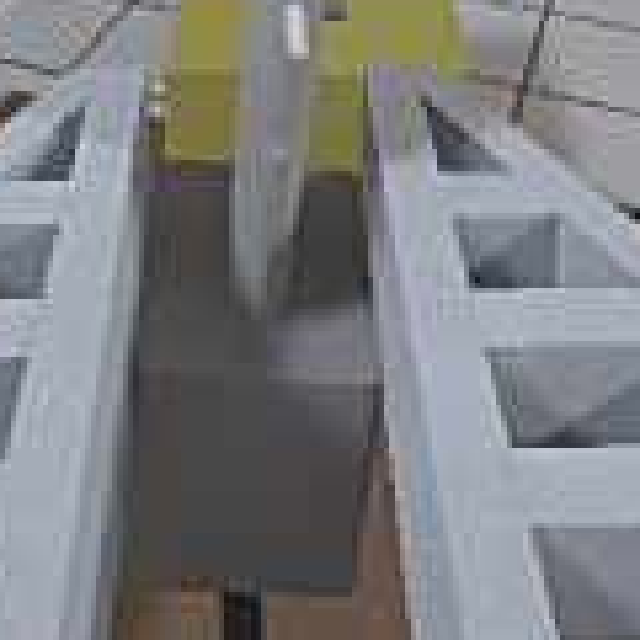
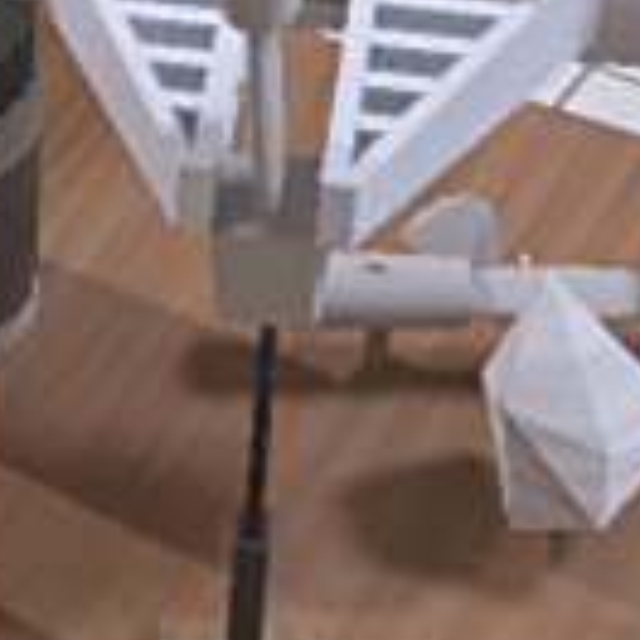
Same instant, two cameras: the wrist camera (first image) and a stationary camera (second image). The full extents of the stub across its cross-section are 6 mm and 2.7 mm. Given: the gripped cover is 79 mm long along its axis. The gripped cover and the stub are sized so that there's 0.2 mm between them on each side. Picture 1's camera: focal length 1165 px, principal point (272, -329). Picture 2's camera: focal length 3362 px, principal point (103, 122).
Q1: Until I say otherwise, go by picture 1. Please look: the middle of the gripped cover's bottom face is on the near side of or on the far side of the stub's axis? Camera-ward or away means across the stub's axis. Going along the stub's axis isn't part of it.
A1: far side
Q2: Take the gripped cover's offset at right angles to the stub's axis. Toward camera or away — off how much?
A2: 1 mm away from the camera.
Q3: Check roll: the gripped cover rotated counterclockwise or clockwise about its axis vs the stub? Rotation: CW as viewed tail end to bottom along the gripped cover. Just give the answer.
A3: clockwise
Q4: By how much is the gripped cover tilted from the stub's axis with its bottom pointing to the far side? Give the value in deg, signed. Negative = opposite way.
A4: -1
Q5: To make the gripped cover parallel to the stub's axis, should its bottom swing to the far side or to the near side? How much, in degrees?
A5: 1° to the far side
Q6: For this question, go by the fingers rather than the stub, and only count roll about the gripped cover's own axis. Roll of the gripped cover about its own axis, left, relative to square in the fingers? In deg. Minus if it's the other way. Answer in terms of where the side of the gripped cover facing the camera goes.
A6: 0
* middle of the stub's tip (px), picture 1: (240, 584)
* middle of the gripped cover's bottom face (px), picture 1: (237, 459)
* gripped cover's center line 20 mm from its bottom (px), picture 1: (263, 204)
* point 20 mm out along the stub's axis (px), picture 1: (236, 345)
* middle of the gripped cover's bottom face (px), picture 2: (272, 284)
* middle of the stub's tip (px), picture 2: (269, 328)
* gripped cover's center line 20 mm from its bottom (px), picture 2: (267, 171)
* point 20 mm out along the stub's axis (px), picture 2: (277, 218)
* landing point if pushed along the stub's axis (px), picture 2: (268, 334)
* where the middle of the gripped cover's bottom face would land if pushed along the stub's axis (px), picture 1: (239, 564)
